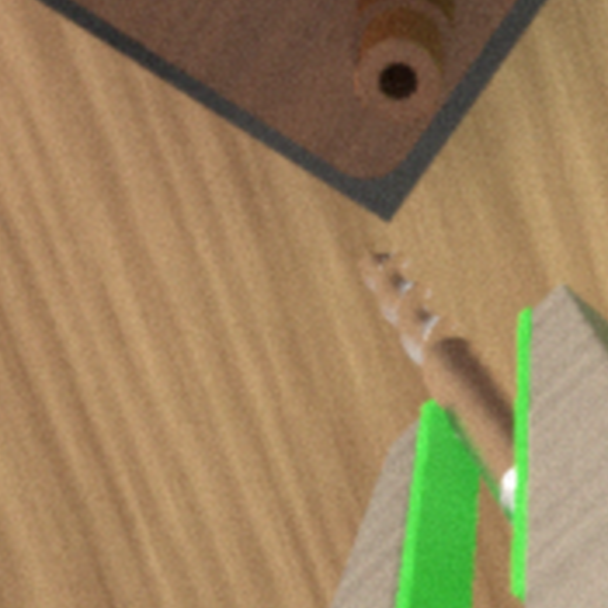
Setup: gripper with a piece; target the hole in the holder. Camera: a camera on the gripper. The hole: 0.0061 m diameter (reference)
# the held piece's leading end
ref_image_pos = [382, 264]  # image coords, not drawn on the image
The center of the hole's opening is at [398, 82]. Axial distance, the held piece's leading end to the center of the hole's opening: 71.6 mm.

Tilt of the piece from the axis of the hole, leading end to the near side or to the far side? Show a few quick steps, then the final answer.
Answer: Leading end at [382, 264]
50 mm back along its center line: [466, 387]
If it were straight, that would be at [359, 483]
The difference has a component of 97.3 px to the near side
At about 10.21 px/mm, that's 97.3 / 10.21 = 9.5 mm
Its back end leans asin(9.5 / 50) = 11° that way, so its leading end points to the far side
=> Far side

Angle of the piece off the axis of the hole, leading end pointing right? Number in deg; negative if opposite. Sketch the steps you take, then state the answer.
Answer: Leading end at [382, 264]
50 mm back along its center line: [466, 387]
If it were straight, that would be at [359, 483]
The difference has a component of 95.6 px right
At about 11.11 px/mm, that's 95.6 / 11.11 = 8.6 mm
Its back end leans asin(8.6 / 50) = 10° that way, so its leading end points left
=> -10
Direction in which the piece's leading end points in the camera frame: [-0.18, -0.03, 0.98]
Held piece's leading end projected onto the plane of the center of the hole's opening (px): [401, 85]
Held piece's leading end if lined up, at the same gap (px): [378, 259]
